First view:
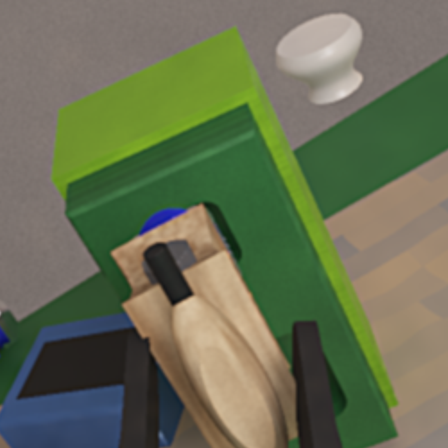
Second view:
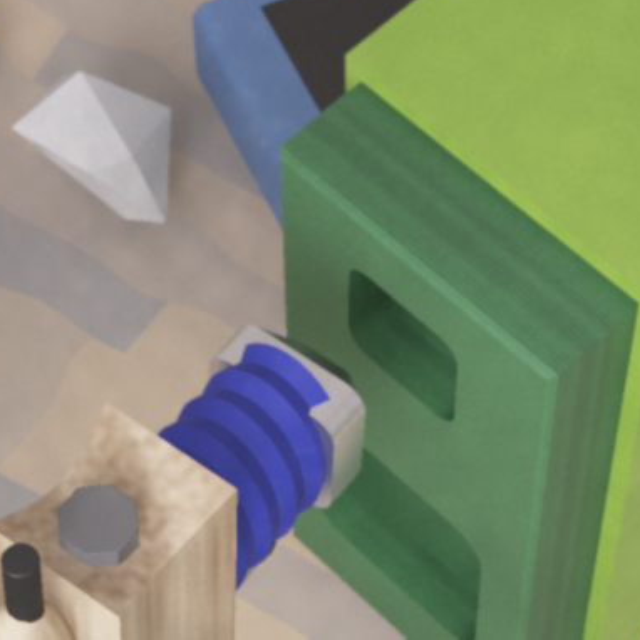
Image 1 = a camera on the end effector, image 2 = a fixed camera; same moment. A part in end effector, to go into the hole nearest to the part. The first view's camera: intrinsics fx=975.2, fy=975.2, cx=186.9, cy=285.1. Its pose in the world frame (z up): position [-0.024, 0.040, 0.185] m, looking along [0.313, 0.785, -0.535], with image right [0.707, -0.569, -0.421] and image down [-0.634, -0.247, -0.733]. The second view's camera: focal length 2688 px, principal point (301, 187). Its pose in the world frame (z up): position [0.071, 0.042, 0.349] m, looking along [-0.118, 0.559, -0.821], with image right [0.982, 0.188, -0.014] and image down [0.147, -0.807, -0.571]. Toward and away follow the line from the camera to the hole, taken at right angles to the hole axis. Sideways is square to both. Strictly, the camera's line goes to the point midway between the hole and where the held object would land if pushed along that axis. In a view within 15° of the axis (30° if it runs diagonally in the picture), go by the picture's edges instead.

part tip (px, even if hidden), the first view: (180, 248)
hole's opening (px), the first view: (193, 245)
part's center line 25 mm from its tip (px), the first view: (202, 306)
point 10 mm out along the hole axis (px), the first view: (196, 271)
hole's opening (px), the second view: (401, 346)
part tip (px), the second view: (322, 376)
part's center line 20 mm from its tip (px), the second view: (212, 495)
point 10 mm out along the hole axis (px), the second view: (341, 398)
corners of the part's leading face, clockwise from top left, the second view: (294, 337), (352, 374), (349, 415), (292, 378)
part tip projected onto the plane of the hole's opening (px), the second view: (402, 308)
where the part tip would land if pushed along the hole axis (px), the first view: (176, 215)
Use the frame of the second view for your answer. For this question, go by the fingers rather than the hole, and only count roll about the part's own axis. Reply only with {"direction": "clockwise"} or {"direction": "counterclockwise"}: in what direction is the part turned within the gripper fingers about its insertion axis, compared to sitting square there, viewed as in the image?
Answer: {"direction": "counterclockwise"}
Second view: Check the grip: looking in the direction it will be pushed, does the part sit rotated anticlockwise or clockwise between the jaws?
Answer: It sits rotated anticlockwise between the jaws.
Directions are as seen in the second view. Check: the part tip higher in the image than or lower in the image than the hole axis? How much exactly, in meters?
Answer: 0.003 m higher
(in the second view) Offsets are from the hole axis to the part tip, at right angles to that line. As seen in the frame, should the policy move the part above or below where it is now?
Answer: Below
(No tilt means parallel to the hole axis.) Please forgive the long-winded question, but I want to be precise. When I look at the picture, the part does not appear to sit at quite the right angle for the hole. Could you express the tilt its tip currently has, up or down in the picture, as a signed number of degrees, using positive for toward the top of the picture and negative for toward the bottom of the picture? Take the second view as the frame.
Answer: +6°
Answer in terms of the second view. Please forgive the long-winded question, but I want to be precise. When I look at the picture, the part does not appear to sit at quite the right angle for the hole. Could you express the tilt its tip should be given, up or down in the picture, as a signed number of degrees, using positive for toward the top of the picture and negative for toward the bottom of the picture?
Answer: -6°
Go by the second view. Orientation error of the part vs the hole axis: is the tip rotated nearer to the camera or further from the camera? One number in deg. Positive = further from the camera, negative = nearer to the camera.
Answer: 7
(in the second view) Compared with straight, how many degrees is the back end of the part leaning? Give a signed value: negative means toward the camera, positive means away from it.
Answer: -7°
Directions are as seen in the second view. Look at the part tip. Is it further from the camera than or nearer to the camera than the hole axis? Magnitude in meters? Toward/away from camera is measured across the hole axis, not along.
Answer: 0.008 m nearer
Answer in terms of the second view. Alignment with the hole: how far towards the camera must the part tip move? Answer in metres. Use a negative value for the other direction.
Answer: -0.008
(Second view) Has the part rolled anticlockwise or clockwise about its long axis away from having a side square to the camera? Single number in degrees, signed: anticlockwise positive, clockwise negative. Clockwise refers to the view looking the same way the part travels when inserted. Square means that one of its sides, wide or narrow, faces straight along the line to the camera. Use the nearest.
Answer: 21
